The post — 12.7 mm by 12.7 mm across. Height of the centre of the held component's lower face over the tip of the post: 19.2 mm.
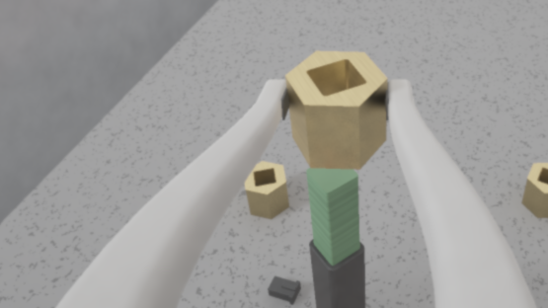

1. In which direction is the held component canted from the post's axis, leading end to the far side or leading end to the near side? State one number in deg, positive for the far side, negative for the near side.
0

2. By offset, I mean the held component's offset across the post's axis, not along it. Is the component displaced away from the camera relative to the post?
No

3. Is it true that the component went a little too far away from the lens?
No

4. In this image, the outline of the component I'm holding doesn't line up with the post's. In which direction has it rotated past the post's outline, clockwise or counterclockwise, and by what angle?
Clockwise, 10°.

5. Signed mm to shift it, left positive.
2.8 mm

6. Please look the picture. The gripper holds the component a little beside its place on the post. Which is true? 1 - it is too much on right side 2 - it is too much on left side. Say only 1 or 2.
1

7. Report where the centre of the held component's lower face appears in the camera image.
[339, 139]

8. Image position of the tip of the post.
[332, 172]

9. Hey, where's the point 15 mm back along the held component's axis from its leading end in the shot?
[337, 101]

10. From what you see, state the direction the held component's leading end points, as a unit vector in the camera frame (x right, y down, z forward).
[0.00, 0.80, 0.60]

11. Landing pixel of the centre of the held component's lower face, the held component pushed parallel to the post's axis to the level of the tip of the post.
[341, 183]

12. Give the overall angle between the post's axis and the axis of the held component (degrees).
0

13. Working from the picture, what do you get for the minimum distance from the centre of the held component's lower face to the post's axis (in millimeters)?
5.7
